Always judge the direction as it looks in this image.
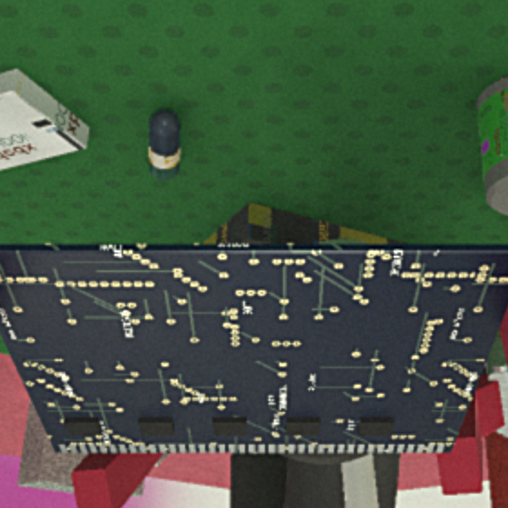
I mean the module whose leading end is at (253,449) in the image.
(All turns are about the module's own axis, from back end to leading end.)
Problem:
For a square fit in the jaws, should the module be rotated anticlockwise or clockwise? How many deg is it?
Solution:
0°
